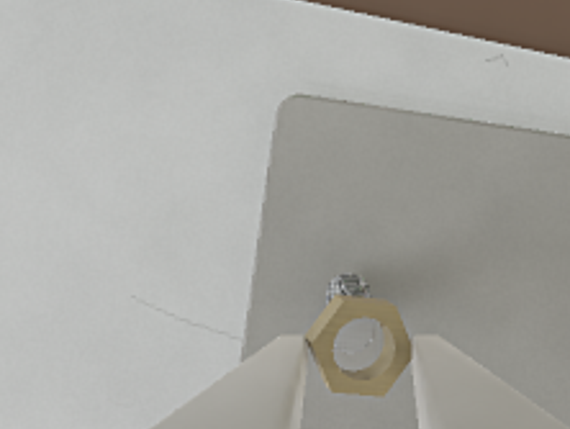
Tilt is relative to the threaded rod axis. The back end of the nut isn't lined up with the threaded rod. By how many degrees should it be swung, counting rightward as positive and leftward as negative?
-10°

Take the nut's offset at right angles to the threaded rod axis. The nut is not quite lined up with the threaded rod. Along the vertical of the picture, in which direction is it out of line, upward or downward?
Upward

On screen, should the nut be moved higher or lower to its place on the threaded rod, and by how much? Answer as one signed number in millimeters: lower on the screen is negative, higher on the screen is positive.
-1 mm

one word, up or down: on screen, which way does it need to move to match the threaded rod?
down
